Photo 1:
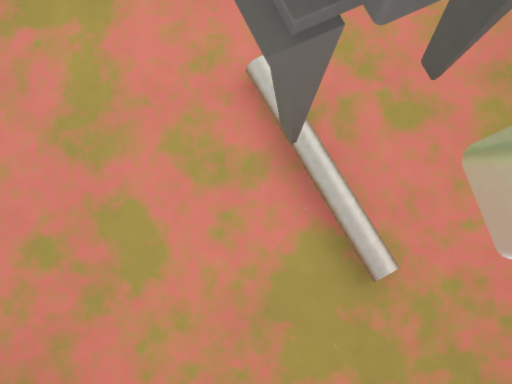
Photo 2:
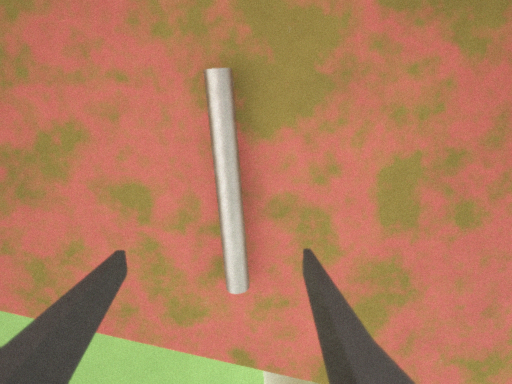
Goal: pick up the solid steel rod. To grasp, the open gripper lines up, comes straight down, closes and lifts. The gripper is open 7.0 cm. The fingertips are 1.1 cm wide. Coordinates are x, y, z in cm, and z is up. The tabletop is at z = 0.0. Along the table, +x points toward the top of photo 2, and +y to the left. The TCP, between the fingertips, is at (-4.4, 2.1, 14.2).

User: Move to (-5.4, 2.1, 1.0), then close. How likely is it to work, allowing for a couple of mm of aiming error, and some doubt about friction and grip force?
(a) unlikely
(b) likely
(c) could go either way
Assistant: c

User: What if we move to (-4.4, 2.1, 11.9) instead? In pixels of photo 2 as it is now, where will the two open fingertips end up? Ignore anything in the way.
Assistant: (143, 235) and (295, 235)

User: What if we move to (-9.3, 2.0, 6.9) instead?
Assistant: (174, 273) and (284, 272)

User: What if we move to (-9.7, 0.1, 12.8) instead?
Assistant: (190, 345) and (335, 343)

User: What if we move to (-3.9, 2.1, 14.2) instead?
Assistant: (125, 249) and (303, 248)

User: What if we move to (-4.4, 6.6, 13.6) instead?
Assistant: (21, 254) and (192, 253)

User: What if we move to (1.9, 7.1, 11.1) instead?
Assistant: (16, 93) and (182, 93)

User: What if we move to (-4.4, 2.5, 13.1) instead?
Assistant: (126, 247) and (290, 246)
